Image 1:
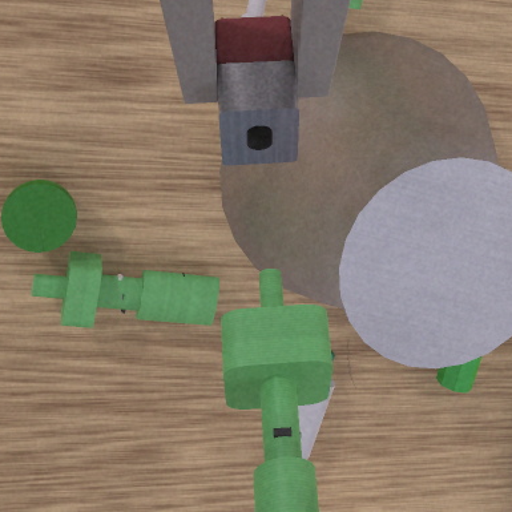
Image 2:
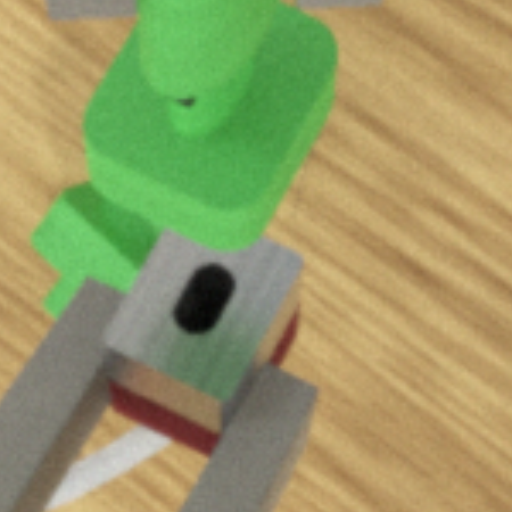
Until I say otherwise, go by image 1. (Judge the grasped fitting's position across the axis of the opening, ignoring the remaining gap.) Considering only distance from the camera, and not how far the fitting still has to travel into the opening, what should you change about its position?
Move it closer to the camera
